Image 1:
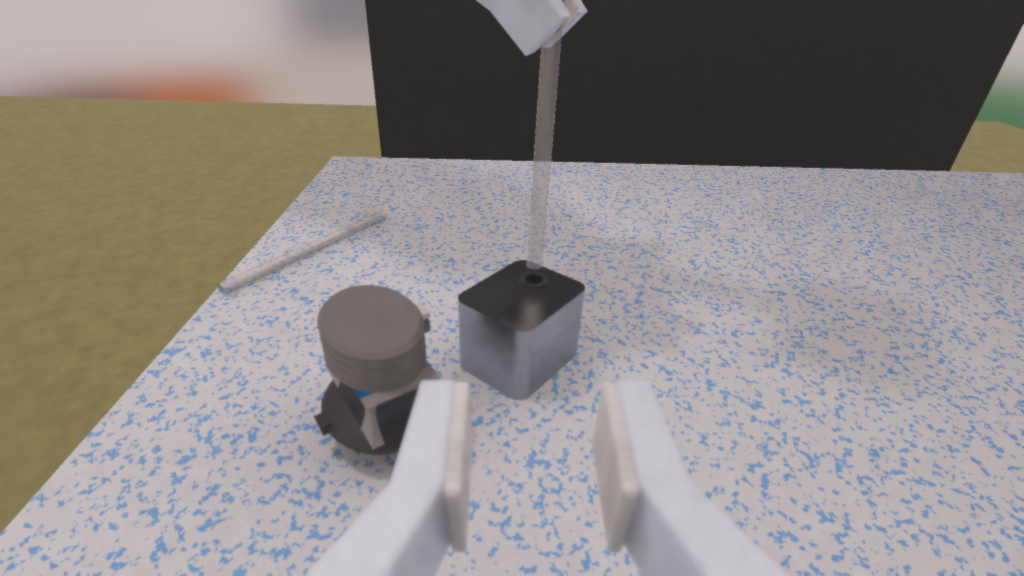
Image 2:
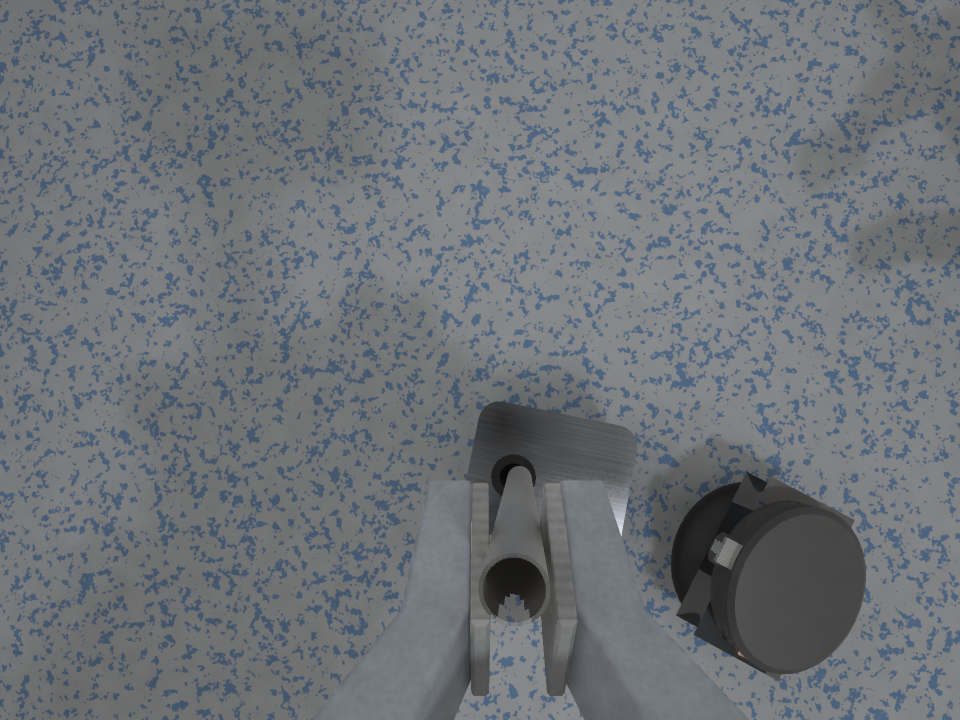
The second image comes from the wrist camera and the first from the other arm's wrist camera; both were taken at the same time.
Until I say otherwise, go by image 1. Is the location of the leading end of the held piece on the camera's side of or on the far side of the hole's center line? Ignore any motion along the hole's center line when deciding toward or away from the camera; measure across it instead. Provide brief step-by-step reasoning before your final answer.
Tip at [534, 265], hole at [534, 278]
Gap along the axis ≈ 7.7 mm
Pushed straight in, it lands at [533, 280]
Its miss has a component of 1.9 px towards the camera
Scale that way ≈ 1.18 px/mm
Offset = 1.9 / 1.18 = 1.6 mm
Answer: camera's side
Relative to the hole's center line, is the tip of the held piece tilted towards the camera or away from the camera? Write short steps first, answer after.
If it were straight, the held piece would be seen about 60° from end-on
It's seen about 62° from end-on
Its back end leans 62 - 60 = 2° away from the camera, so its tip points towards the camera
Answer: towards
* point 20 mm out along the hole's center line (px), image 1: [536, 238]
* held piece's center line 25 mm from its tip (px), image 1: [538, 211]
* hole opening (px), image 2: [513, 477]
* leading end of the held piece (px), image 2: [519, 478]
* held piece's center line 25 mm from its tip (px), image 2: [519, 487]
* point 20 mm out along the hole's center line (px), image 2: [514, 483]
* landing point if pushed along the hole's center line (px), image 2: [518, 475]
